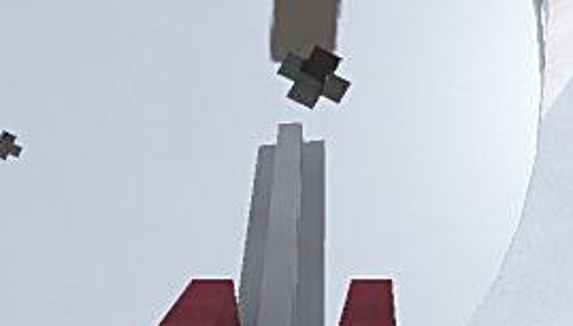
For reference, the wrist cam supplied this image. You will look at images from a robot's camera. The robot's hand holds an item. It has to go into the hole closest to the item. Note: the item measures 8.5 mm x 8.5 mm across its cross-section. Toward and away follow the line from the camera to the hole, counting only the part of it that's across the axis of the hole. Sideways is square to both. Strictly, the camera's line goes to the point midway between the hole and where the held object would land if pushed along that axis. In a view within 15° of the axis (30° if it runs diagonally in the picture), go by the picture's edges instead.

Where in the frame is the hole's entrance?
(314, 78)

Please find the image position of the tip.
(292, 153)

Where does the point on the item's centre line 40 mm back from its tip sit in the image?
(282, 301)

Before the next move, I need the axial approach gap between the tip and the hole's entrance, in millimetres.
12.8 mm

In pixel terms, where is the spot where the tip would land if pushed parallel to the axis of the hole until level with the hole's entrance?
(312, 103)

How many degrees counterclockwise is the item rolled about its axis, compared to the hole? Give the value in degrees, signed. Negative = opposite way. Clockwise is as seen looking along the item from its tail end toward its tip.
+31

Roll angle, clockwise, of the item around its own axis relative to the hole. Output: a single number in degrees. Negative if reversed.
-31

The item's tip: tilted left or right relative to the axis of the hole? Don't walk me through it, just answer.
left

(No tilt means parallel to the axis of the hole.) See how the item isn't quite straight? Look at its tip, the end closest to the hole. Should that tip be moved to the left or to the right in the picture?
Right

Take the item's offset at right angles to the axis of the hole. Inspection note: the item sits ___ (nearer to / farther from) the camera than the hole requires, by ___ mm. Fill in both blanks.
Farther from, 4.0 mm

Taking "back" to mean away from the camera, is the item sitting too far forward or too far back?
too far back

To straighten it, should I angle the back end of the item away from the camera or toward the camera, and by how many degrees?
Away from the camera, 14 degrees

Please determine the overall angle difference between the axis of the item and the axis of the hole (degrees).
16°
